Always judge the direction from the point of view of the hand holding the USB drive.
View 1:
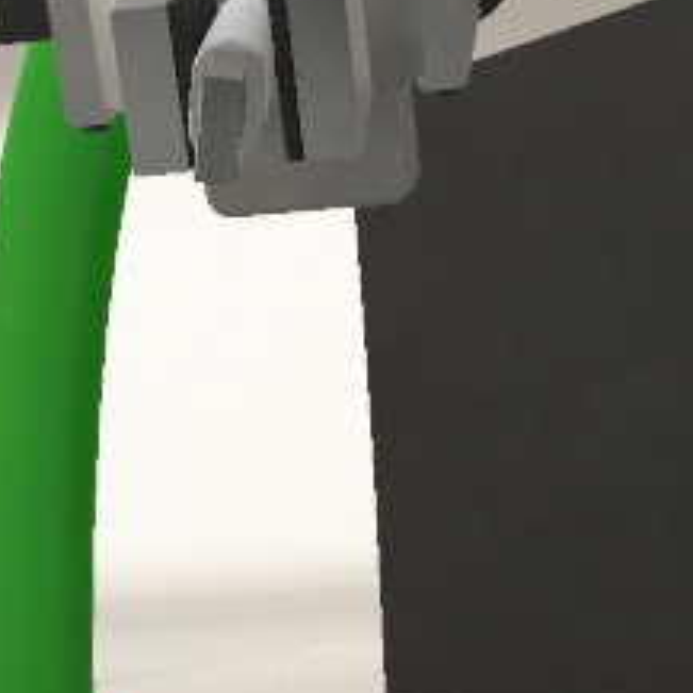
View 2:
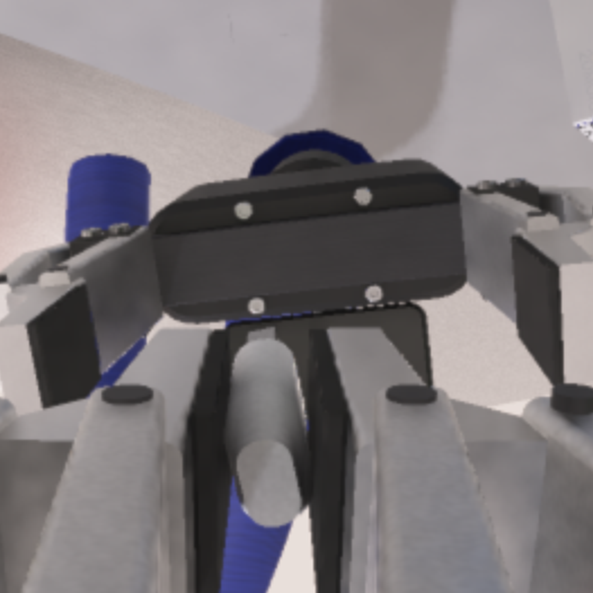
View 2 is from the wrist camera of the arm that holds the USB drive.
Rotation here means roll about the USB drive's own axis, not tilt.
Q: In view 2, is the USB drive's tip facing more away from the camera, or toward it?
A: away

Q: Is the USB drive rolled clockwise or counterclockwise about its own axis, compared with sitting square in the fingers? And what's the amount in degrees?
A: counterclockwise, 12°

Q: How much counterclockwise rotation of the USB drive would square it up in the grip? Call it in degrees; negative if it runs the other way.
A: -12
